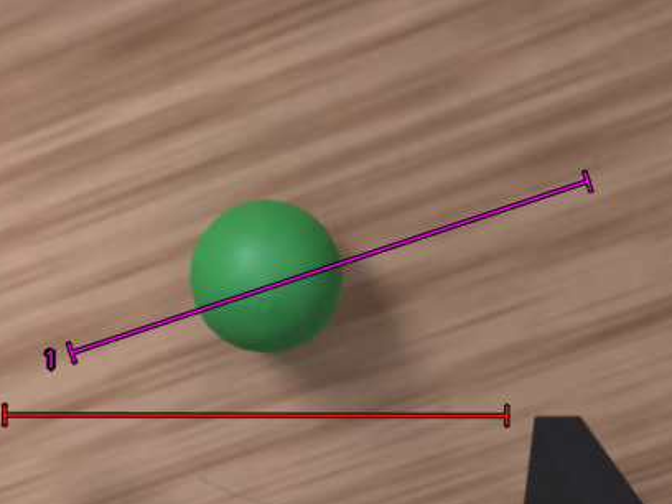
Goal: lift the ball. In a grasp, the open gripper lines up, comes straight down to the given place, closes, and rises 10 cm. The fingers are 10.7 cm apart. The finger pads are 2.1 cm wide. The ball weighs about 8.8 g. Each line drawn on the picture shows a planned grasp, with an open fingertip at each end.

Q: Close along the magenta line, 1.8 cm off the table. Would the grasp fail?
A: No.
